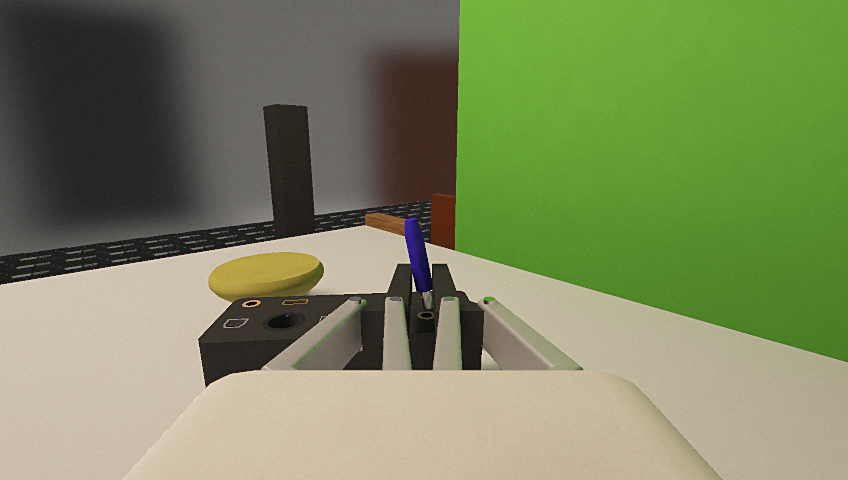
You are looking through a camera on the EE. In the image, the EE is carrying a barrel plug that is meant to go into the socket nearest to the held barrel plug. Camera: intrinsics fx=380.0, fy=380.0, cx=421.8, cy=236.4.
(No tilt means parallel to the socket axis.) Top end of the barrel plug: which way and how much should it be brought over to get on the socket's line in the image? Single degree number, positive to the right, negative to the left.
11°

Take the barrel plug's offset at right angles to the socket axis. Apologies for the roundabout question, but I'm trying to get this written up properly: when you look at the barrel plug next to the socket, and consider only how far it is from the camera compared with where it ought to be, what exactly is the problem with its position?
It's too close to the camera

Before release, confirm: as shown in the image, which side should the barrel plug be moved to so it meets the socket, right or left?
Left
